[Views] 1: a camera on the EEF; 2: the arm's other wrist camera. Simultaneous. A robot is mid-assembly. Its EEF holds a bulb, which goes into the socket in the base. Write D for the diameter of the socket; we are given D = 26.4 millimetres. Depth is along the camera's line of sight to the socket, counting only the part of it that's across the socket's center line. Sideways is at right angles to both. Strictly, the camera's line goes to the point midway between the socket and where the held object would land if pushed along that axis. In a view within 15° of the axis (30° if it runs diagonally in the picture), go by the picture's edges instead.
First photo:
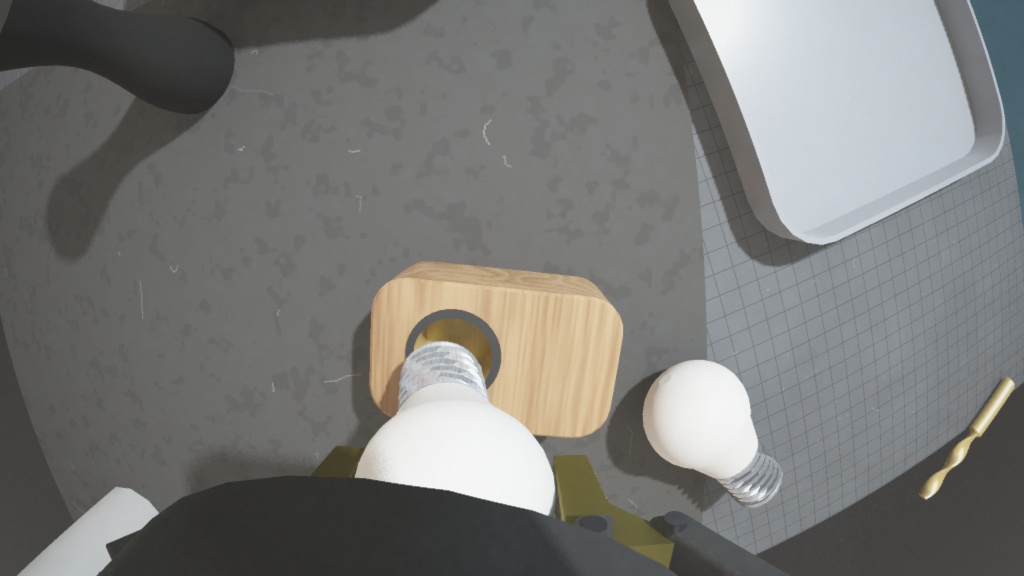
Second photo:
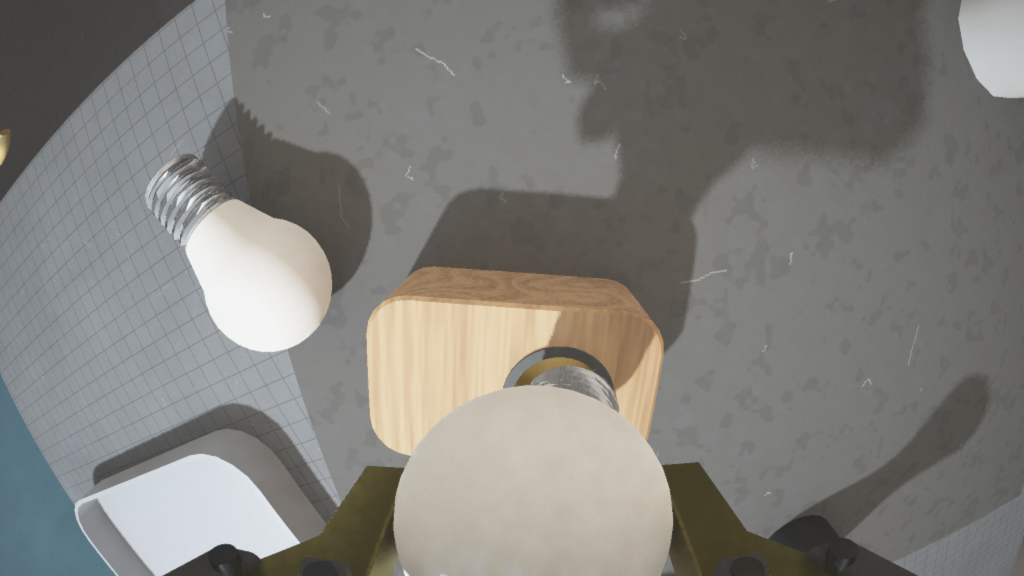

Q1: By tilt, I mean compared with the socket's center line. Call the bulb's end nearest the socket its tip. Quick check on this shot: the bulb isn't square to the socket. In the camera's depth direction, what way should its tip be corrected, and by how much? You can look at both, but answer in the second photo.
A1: Toward the camera, 10°
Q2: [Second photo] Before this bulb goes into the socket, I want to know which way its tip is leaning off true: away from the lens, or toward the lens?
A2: Away from the lens
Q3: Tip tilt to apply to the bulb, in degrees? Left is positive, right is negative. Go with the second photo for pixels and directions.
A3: +9°
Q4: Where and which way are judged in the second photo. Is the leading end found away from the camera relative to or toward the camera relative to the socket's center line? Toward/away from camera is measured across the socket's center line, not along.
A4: toward
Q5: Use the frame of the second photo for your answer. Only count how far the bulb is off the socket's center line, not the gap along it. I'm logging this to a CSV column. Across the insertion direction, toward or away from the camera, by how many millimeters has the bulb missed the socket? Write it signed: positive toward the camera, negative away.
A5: 2.2
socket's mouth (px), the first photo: [452, 356]
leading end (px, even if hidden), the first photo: [440, 376]
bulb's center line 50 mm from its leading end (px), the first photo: [453, 484]
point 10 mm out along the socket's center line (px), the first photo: [448, 367]
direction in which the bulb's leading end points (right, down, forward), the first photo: [-0.19, -0.34, 0.92]
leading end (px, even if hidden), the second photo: [570, 411]
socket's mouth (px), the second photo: [558, 400]
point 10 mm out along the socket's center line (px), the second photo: [560, 417]
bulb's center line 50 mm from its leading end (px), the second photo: [537, 507]
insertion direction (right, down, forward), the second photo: [0.02, -0.25, 0.97]
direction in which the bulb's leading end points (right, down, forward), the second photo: [0.20, -0.10, 0.97]
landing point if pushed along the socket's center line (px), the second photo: [567, 392]
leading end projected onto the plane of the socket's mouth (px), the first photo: [445, 364]
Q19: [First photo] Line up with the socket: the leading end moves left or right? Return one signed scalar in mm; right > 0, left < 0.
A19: 1.4
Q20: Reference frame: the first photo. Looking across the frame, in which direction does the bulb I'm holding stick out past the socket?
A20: To the left.
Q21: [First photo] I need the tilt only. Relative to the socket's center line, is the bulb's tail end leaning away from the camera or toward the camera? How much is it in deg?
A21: away, 4°
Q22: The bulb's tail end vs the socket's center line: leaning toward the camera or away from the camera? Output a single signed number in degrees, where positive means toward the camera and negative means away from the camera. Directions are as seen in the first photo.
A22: -4
